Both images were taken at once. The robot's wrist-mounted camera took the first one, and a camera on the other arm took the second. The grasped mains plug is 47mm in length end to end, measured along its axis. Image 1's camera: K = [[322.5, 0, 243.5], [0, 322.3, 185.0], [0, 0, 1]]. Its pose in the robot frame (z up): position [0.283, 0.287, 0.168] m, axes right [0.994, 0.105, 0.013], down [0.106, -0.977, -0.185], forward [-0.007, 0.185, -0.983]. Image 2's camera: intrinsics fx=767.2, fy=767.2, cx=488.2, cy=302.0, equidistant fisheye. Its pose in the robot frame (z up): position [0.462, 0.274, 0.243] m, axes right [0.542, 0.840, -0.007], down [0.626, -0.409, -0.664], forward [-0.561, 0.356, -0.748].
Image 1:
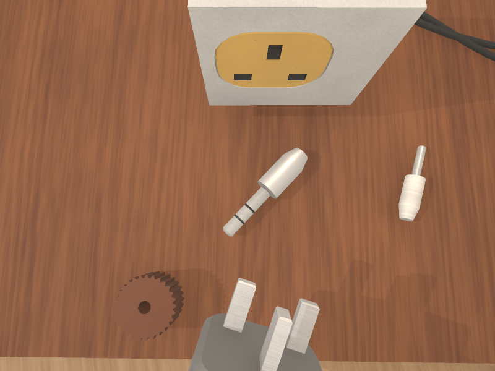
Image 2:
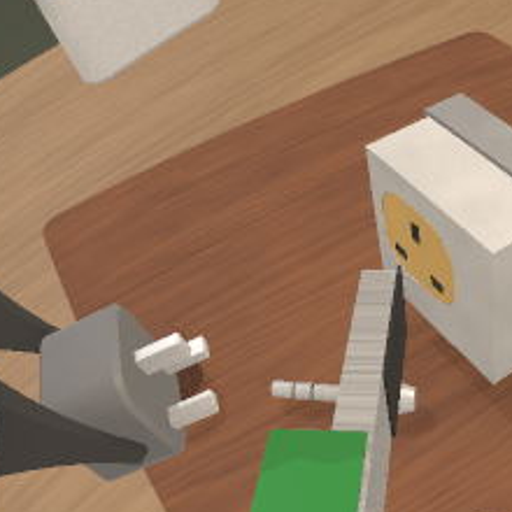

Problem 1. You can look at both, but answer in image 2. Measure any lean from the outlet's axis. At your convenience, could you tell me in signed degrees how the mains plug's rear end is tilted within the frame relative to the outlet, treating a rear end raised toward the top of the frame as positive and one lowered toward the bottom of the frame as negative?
+6°
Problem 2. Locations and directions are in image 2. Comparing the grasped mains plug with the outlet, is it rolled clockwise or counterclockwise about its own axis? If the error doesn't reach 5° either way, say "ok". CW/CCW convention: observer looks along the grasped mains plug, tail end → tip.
ok
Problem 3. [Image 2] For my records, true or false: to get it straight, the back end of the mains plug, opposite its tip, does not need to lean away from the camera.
True
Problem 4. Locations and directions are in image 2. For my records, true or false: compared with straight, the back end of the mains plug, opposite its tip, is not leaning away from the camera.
False
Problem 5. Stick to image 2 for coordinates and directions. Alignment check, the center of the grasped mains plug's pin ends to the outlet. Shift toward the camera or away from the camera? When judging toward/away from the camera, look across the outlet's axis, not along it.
away
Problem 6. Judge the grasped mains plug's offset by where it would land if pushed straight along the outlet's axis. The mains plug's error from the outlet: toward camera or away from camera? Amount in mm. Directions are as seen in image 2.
Toward camera, 5.4 mm.
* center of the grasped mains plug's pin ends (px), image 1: (281, 302)
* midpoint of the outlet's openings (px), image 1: (272, 64)
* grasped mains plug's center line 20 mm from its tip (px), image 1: (261, 364)
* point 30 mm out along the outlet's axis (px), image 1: (274, 140)
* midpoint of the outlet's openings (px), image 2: (416, 248)
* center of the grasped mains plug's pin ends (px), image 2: (196, 356)
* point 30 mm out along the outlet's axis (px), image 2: (344, 289)
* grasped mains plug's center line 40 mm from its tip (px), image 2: (92, 403)
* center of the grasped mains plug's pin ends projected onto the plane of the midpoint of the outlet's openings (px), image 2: (415, 233)
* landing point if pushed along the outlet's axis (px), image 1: (274, 52)
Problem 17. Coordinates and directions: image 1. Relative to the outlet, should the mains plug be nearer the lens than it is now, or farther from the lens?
Farther
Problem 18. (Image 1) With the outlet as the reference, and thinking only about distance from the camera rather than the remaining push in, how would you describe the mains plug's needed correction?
Further from the camera
